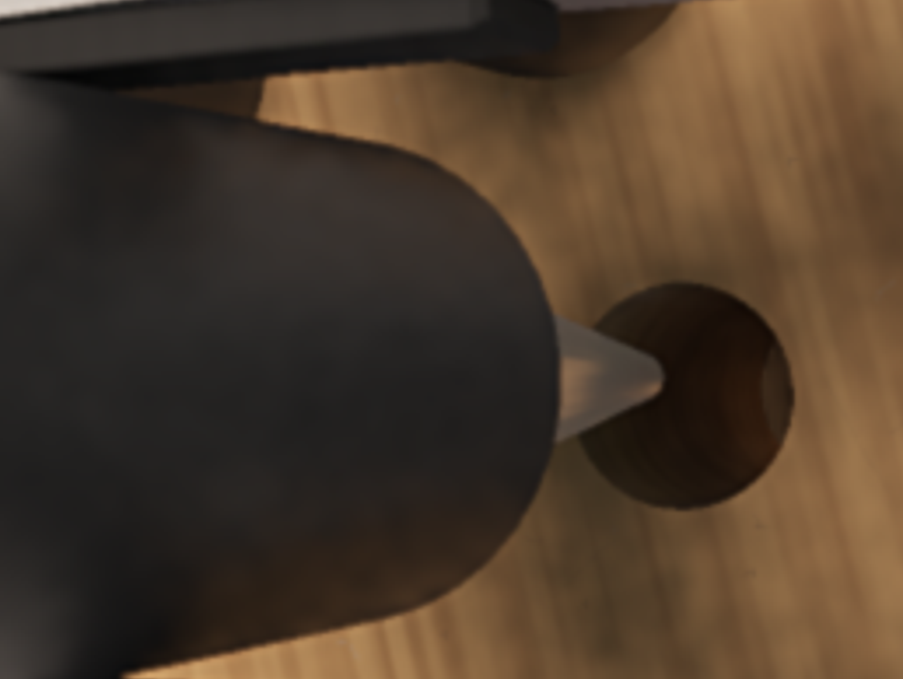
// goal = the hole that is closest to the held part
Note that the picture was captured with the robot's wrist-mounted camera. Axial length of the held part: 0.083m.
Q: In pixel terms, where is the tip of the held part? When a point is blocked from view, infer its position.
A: [640, 376]
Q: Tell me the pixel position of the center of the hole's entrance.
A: [679, 396]
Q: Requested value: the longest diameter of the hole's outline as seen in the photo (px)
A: 228 px
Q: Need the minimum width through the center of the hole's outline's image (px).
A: 222 px
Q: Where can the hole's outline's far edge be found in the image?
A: [570, 399]
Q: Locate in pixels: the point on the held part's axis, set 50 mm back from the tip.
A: [142, 385]
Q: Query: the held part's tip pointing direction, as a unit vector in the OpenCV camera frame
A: [0.52, -0.03, 0.86]
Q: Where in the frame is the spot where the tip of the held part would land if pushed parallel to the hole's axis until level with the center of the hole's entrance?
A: [682, 376]
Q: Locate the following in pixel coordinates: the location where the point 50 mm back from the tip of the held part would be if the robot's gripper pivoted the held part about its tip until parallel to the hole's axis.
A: [126, 386]
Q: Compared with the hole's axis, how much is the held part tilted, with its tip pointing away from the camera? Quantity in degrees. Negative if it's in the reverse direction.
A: 1
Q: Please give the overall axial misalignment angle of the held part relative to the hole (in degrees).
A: 1°
